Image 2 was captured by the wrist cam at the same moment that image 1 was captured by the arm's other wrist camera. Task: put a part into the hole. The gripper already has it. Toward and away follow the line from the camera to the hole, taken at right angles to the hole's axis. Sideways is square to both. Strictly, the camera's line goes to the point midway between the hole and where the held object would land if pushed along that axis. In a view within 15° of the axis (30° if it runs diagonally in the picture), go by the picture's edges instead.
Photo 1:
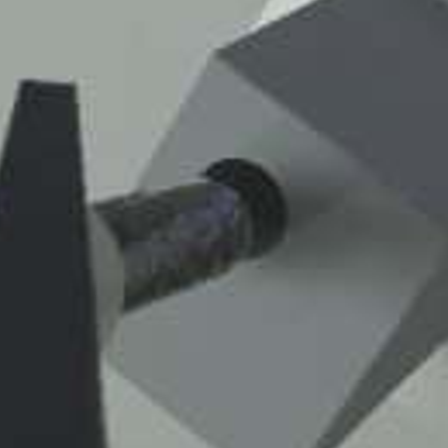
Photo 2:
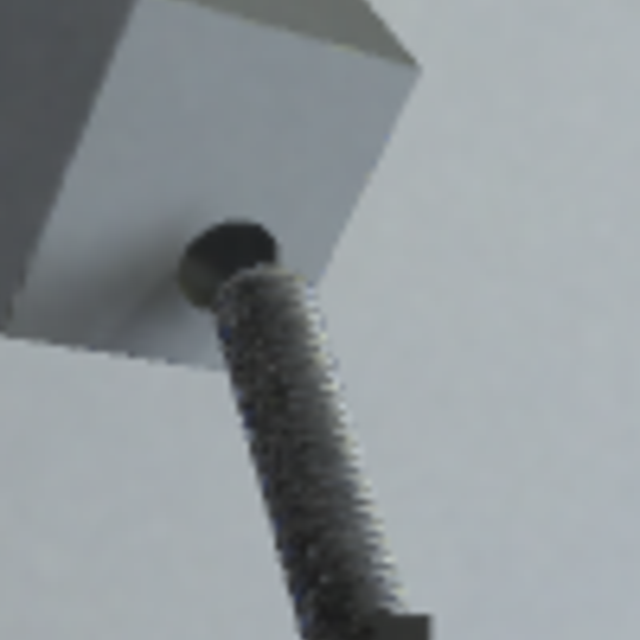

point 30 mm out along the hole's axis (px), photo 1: (97, 304)
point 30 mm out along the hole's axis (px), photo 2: (351, 458)
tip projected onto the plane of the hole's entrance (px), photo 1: (230, 211)
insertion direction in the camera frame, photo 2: [-0.44, -0.67, 0.60]
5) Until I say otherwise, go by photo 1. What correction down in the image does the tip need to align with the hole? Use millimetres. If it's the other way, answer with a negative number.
-0.3
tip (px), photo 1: (203, 229)
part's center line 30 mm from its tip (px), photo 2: (337, 560)
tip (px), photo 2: (261, 298)
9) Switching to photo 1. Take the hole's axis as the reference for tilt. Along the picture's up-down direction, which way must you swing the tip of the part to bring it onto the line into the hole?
Upward
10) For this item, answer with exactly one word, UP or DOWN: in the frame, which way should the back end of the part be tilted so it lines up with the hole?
DOWN
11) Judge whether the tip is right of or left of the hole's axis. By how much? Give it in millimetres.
left, 1.0 mm
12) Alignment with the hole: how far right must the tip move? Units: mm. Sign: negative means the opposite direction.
1.0
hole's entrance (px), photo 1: (238, 209)
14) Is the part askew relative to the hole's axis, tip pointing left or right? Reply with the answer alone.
left
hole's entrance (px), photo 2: (229, 267)
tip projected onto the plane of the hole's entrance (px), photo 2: (238, 261)
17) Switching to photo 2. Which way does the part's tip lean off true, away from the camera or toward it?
Toward
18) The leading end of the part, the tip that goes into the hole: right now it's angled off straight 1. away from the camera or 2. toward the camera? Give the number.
2
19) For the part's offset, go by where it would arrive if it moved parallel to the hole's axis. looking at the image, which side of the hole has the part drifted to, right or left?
right
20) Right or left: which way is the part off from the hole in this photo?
It's off to the right.
